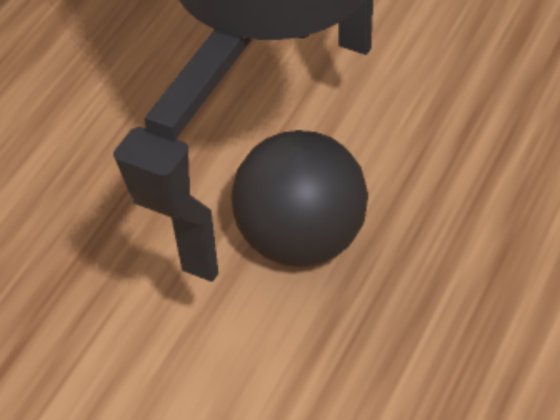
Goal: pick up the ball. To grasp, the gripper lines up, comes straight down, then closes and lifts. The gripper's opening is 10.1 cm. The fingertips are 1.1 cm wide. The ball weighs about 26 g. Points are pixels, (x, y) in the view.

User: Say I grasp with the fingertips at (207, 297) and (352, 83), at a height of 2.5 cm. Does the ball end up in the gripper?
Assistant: Yes
